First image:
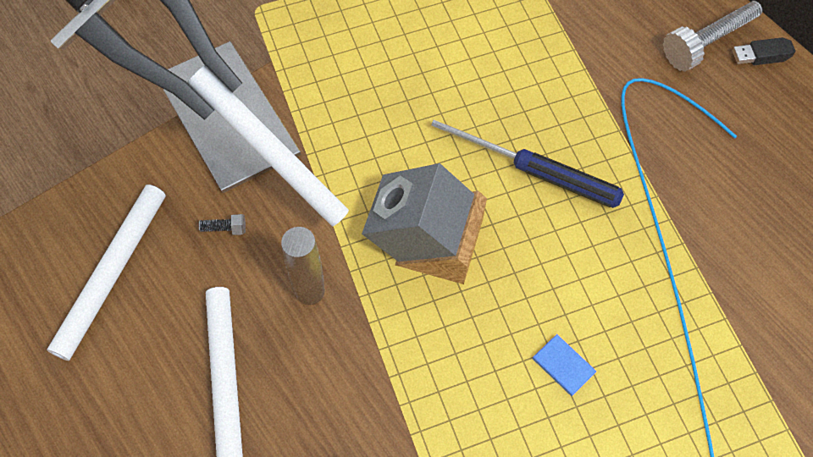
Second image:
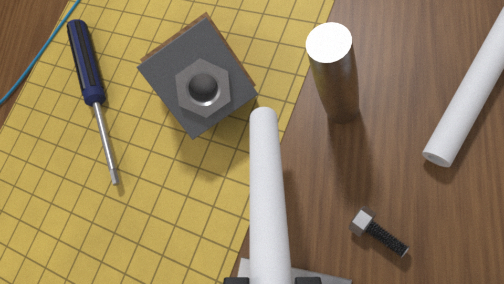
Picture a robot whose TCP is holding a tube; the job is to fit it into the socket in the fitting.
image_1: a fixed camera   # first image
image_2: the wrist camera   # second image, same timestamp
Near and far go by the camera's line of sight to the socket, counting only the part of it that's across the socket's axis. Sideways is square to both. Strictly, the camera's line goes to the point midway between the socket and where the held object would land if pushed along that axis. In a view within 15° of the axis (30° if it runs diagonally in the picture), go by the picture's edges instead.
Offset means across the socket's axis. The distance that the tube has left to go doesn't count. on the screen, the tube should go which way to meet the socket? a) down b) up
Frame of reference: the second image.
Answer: b

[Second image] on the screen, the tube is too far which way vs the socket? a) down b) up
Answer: a
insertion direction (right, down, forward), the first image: [0.63, 0.50, 0.59]

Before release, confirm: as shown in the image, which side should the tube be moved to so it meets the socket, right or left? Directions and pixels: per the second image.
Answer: Left
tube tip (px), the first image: (340, 217)
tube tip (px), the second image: (263, 118)
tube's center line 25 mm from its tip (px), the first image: (310, 188)
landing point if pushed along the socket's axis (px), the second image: (260, 113)
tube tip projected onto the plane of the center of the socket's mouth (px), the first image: (351, 226)
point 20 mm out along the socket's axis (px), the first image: (370, 179)
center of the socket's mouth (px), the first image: (392, 197)

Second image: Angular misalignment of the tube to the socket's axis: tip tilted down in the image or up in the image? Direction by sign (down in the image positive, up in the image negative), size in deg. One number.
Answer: -22

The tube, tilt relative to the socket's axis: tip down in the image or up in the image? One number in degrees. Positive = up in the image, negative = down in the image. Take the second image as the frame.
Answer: 22
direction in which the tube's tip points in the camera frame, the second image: [0.00, -0.63, 0.78]
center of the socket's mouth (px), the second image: (203, 88)

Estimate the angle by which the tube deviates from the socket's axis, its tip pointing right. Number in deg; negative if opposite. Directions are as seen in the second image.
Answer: 6
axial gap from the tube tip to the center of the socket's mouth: 10 mm
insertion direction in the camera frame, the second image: [-0.12, -0.29, 0.95]
